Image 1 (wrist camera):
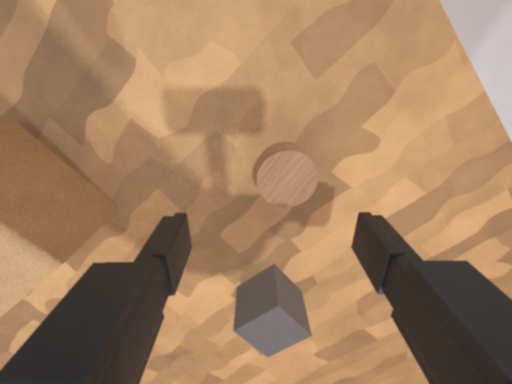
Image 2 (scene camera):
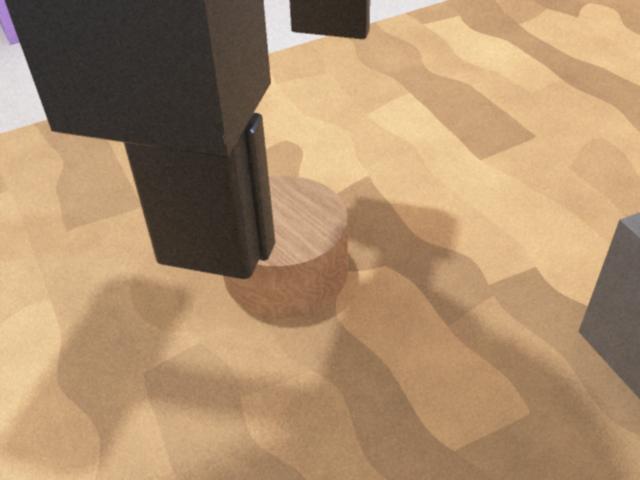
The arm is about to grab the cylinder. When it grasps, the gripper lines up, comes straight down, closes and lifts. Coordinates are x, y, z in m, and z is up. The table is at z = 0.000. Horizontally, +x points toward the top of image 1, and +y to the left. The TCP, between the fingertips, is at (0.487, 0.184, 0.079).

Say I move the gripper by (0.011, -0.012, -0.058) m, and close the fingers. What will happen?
It's held firmly, and lifts cleanly.

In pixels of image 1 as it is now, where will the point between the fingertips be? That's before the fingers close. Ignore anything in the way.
(283, 176)

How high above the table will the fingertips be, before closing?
0.021 m

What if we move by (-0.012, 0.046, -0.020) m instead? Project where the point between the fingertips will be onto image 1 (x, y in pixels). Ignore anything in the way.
(201, 228)

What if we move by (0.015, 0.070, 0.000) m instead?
(144, 208)

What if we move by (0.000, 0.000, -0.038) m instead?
(268, 200)

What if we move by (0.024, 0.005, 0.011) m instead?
(265, 203)
